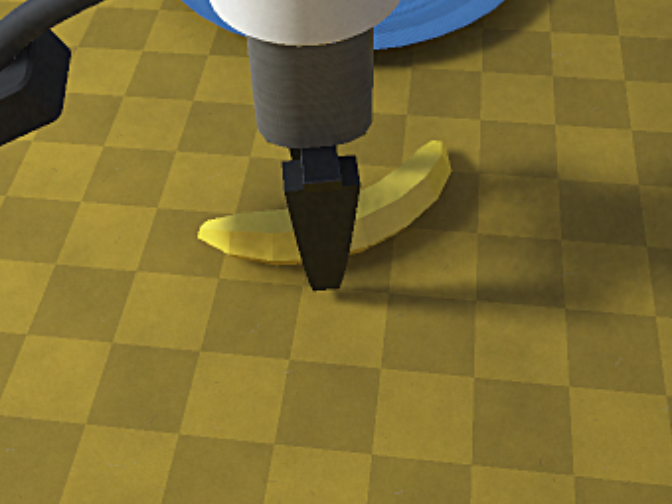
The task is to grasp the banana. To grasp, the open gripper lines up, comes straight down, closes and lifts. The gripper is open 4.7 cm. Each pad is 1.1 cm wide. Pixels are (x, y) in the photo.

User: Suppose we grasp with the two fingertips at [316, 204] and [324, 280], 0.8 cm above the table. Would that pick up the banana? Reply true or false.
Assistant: true
